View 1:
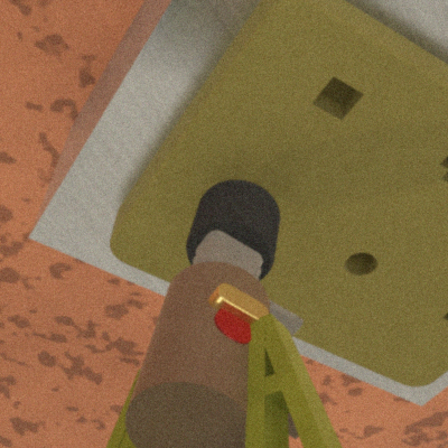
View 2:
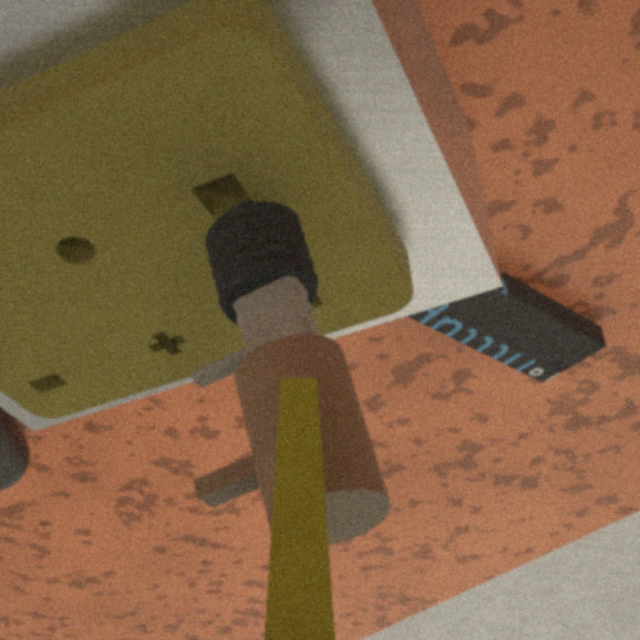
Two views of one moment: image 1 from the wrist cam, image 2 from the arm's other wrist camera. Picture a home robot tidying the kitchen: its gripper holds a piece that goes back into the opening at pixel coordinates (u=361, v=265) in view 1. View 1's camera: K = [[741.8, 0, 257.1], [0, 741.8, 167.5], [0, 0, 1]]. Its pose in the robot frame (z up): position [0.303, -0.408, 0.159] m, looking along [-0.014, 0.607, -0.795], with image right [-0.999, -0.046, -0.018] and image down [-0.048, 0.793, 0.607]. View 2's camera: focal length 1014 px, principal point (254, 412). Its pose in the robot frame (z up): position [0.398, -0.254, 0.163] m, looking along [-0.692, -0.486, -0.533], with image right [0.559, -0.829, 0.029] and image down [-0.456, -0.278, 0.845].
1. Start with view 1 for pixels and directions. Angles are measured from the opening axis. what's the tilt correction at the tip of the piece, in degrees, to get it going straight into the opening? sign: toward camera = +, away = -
+9°
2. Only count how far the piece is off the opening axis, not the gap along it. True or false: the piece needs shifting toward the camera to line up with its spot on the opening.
False
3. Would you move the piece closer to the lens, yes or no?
No
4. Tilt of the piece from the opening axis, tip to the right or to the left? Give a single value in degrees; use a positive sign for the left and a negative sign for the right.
-4
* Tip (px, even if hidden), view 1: (242, 200)
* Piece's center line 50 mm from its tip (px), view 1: (194, 404)
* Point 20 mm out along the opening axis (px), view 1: (371, 344)
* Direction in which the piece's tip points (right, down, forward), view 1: [0.10, -0.48, 0.87]
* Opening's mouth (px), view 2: (76, 251)
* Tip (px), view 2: (246, 211)
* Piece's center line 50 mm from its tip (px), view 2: (323, 492)
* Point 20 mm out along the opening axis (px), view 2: (67, 350)
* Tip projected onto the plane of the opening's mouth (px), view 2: (246, 201)
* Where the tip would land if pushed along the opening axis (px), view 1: (242, 193)
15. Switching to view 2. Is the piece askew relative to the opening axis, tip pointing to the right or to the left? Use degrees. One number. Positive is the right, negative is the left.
-10
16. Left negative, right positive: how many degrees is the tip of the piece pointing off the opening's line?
-10°
